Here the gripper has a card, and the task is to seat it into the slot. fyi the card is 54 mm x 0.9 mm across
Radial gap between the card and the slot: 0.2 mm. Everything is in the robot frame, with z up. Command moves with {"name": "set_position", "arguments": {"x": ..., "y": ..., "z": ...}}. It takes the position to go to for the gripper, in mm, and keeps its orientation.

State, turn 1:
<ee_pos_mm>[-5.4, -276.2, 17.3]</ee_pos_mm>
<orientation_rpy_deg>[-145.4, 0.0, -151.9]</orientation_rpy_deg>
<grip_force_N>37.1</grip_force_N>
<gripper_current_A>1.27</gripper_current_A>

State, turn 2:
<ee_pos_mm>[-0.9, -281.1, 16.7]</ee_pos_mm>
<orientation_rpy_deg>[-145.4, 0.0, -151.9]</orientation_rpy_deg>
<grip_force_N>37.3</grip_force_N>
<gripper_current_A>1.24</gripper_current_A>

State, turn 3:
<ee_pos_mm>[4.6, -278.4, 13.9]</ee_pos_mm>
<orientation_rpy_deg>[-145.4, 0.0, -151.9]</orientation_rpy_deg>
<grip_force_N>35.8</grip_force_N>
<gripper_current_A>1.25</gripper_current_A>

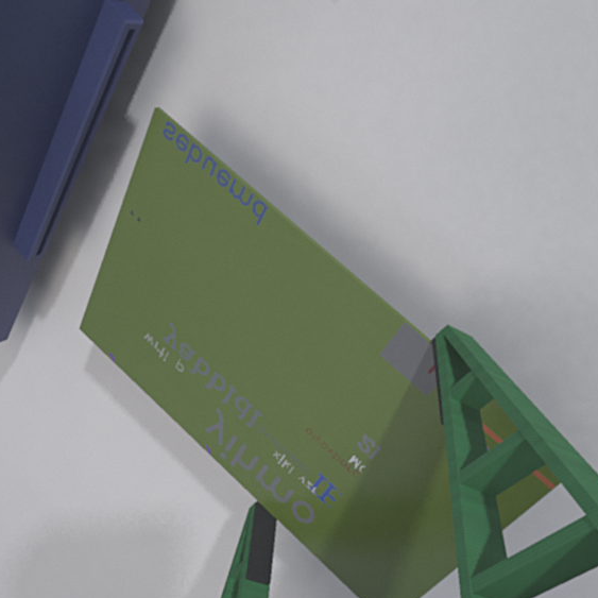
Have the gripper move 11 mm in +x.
{"name": "set_position", "arguments": {"x": 15.6, "y": -278.4, "z": 13.9}}
